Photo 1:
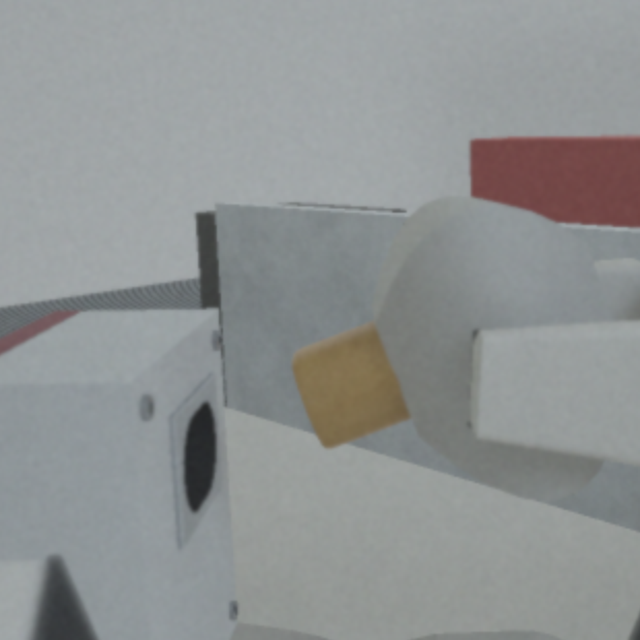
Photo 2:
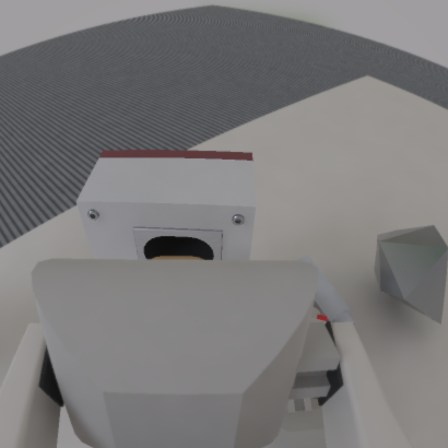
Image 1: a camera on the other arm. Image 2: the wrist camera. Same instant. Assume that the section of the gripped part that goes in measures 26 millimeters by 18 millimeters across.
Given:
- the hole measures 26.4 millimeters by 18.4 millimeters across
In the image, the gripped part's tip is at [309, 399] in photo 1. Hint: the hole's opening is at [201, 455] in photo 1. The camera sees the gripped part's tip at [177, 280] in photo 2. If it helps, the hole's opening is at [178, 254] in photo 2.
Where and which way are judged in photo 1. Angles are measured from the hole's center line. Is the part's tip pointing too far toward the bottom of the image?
Yes
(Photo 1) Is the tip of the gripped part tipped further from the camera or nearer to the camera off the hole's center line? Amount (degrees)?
1° nearer
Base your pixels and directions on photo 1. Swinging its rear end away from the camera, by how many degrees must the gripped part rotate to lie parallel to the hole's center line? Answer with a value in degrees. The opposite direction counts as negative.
-1
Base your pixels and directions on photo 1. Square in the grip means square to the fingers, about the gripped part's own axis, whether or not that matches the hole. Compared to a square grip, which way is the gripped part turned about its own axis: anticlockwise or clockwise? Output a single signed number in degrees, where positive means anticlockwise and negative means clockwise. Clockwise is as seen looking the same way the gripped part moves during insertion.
-1
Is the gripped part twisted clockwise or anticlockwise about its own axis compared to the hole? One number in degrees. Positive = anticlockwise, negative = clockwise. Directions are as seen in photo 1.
-2
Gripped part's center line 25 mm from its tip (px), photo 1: [435, 351]
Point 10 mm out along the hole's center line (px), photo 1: [253, 455]
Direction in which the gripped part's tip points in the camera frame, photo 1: [-0.93, 0.36, 0.03]
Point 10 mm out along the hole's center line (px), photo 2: [175, 274]
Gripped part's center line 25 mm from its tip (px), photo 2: [175, 330]
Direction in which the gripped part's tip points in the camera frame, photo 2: [-0.02, -0.45, 0.89]
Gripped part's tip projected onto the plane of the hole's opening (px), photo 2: [184, 235]
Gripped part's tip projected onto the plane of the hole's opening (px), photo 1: [201, 400]
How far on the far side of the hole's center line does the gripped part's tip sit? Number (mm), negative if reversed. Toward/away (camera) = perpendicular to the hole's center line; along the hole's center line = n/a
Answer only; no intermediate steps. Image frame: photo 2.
-10.2
